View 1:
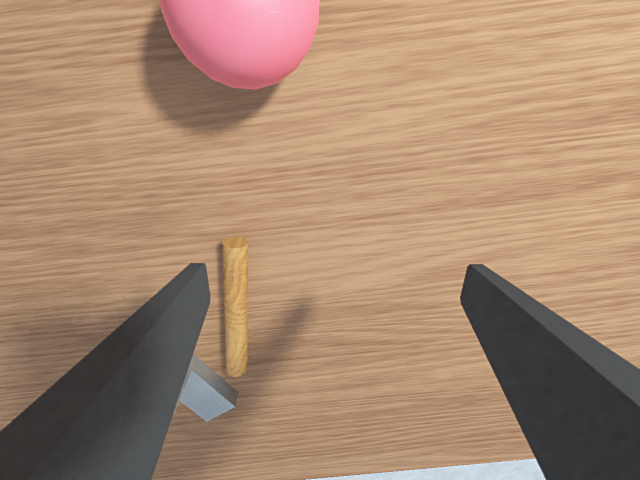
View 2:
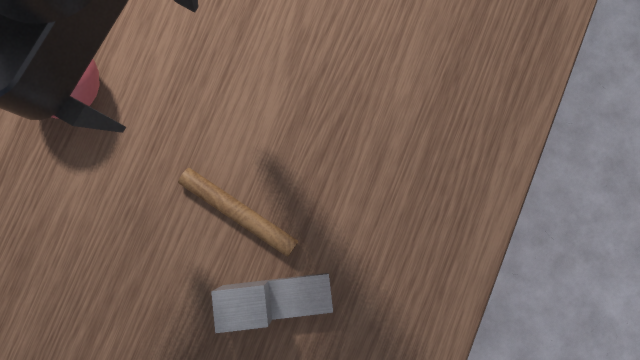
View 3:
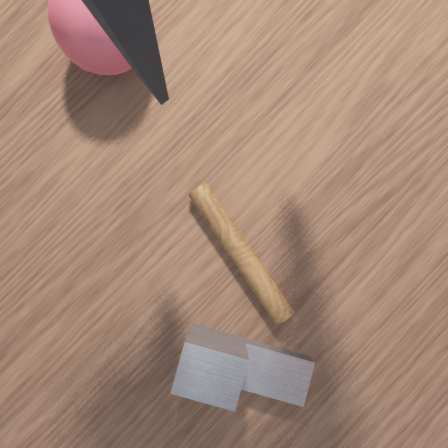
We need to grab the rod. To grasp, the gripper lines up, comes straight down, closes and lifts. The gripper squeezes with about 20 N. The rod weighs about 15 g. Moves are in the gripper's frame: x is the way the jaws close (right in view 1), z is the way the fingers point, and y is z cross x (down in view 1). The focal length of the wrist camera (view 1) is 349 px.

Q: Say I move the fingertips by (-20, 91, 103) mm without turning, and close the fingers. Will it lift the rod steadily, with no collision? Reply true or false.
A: false

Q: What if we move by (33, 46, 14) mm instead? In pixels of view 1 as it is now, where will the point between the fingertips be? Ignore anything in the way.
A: (402, 349)

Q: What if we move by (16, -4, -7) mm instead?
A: (384, 283)

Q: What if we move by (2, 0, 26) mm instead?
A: (337, 248)

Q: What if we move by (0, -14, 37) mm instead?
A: (333, 210)

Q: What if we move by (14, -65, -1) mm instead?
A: (396, 89)

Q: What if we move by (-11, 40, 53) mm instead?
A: (308, 290)

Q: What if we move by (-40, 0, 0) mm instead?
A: (226, 281)

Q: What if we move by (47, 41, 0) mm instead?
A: (445, 363)
